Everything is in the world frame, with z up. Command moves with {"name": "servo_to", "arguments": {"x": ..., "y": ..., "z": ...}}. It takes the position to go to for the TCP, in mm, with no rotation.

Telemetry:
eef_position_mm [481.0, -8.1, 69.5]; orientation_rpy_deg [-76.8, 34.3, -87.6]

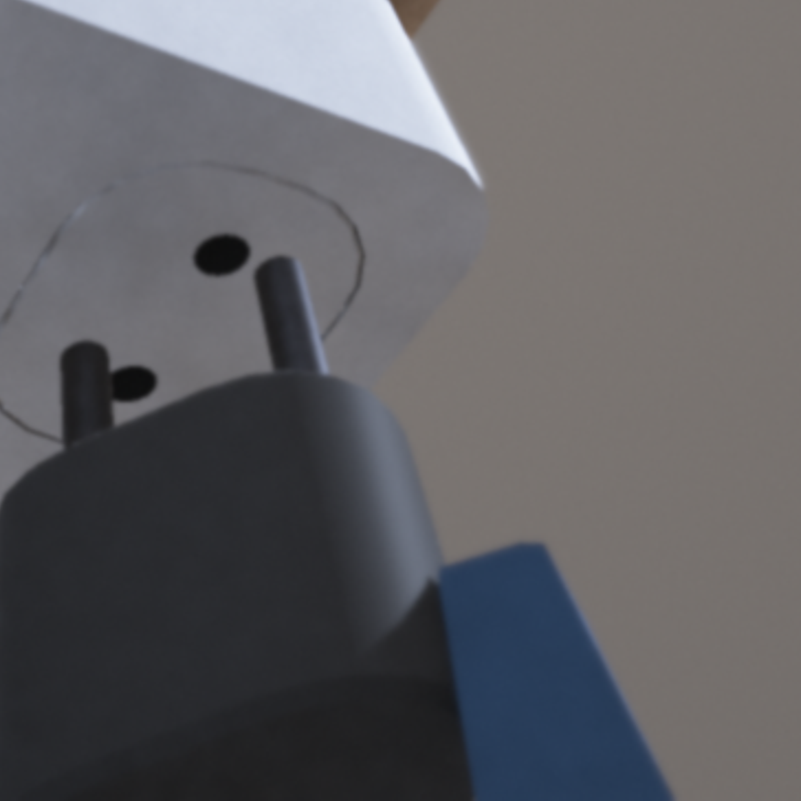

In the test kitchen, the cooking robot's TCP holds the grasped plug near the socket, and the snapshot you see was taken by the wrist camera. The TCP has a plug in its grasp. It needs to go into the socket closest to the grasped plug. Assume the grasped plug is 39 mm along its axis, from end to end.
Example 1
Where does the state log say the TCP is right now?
[481.0, -8.1, 69.5]
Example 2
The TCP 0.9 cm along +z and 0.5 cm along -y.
{"name": "servo_to", "arguments": {"x": 481.0, "y": -13.1, "z": 78.5}}
